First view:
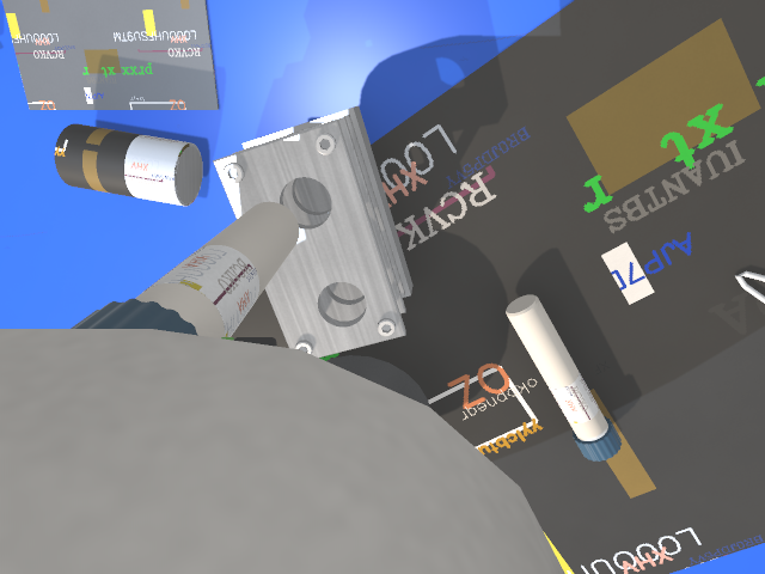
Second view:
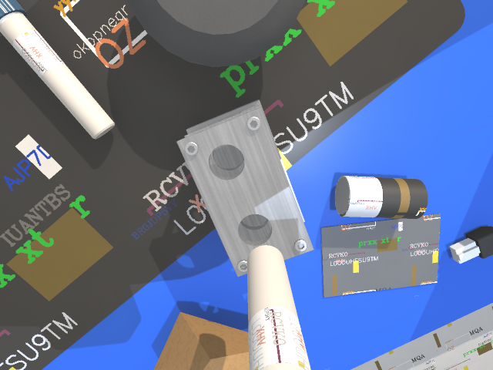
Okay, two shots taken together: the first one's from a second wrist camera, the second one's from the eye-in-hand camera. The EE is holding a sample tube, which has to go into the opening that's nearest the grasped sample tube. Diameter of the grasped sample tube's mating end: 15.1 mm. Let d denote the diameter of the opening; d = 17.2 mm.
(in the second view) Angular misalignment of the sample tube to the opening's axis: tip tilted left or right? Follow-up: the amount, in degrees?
left, 0.4°

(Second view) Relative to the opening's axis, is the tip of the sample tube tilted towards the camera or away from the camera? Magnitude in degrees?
0.0°

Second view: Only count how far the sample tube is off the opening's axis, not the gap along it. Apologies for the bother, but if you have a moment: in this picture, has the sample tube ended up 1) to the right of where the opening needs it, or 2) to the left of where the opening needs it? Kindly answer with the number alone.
1

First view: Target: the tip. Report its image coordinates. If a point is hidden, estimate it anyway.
(272, 228)

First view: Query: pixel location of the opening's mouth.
(305, 203)

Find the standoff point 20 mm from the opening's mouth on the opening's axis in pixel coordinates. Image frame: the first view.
(293, 217)

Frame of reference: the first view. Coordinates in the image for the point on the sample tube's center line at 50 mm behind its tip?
(205, 299)

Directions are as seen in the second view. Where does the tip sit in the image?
(265, 261)

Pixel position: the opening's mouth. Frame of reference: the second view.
(255, 230)

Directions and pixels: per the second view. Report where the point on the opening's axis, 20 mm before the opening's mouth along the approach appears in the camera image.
(256, 247)

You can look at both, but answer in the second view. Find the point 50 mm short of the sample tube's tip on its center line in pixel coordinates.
(277, 351)

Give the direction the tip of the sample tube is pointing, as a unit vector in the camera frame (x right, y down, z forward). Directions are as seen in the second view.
[-0.01, -0.26, 0.96]

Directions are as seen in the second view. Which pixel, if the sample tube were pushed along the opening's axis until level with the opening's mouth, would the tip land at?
(261, 229)

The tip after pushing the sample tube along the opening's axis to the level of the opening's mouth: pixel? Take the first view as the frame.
(295, 203)
